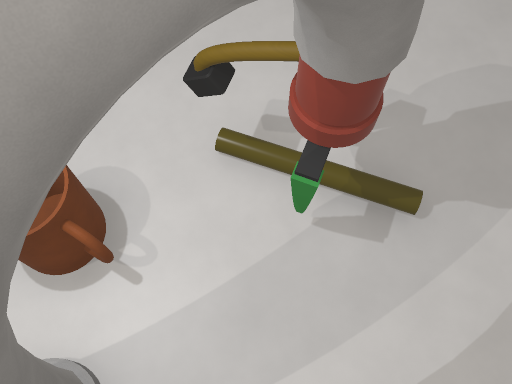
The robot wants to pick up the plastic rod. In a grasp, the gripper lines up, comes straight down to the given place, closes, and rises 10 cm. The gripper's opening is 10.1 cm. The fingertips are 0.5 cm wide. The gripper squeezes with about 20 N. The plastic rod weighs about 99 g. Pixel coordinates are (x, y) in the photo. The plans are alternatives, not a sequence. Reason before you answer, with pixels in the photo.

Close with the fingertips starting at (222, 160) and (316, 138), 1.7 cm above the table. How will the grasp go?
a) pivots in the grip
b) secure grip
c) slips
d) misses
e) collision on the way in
Way in: clear.
The fingers overlap it by 0.9 cm from their tips.
They meet a corner or a slope.
That's too steep for friction to hold.
Answer: c

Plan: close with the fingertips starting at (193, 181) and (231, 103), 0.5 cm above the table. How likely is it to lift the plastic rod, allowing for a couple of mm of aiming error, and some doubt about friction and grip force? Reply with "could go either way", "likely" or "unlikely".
Way in: clear.
Between the pads: nothing. They close 0.5 cm to the side of it.
Answer: unlikely

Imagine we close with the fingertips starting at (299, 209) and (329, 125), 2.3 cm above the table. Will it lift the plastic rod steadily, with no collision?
Way in: clear.
The fingers overlap it by 0.3 cm from their tips.
They meet a corner or a slope.
That's too steep for friction to hold.
Answer: No.

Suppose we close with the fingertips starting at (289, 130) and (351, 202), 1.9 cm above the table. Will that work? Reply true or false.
Way in: clear.
The fingers overlap it by 0.7 cm from their tips.
They meet a corner or a slope.
That's too steep for friction to hold.
Answer: false
